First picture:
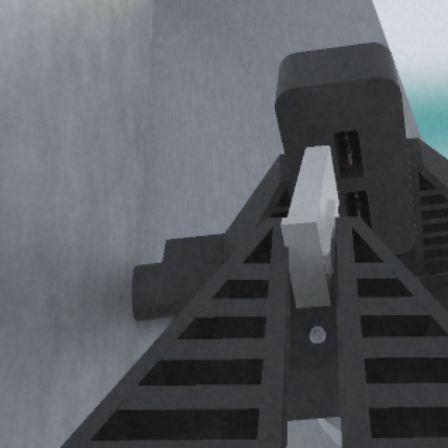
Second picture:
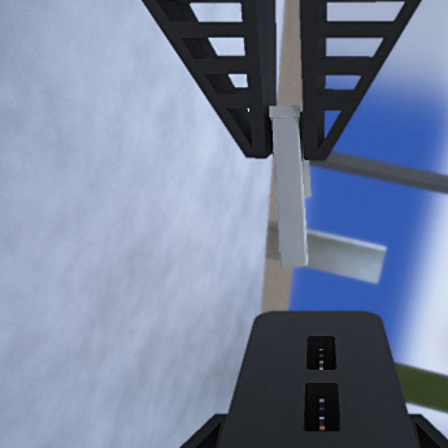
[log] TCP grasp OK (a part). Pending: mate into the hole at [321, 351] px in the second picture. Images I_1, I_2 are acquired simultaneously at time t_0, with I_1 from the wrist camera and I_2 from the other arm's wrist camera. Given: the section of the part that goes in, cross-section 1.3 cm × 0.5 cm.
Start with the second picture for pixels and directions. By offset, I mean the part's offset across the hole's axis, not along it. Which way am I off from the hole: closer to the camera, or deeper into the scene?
Deeper into the scene.

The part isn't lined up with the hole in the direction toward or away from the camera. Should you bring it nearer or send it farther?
Nearer

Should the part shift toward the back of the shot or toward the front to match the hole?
Toward the front

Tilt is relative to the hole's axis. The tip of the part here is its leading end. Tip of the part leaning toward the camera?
Yes

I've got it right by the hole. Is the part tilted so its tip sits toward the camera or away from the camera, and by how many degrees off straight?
Tip toward the camera, 14°

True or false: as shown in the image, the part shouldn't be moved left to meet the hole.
True

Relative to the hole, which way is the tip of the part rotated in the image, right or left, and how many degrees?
Right, 3 degrees
